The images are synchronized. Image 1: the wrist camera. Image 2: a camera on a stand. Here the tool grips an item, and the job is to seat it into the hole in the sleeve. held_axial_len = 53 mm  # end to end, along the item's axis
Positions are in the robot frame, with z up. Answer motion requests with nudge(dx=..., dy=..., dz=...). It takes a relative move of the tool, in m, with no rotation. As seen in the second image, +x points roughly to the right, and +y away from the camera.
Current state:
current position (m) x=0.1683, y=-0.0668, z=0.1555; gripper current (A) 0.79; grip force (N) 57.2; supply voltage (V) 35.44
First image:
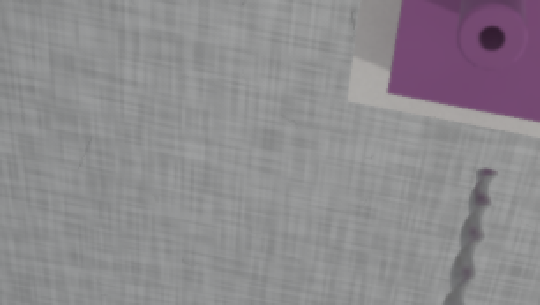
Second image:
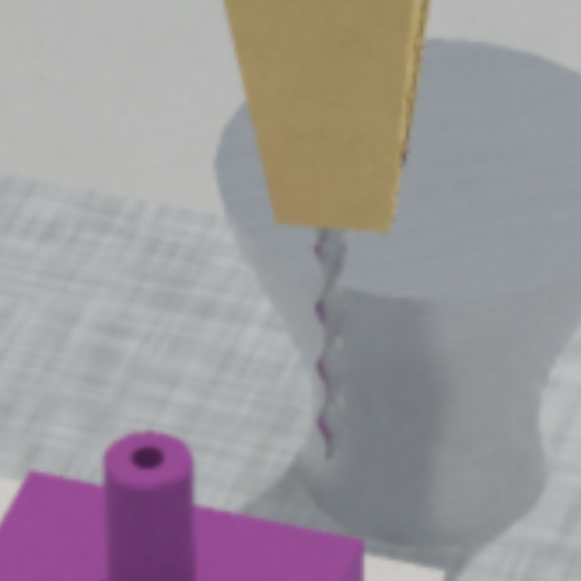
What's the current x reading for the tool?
0.1683 m

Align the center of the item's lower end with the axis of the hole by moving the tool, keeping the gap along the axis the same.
nudge(dx=-0.0185, dy=0.0028, dz=0.0000)
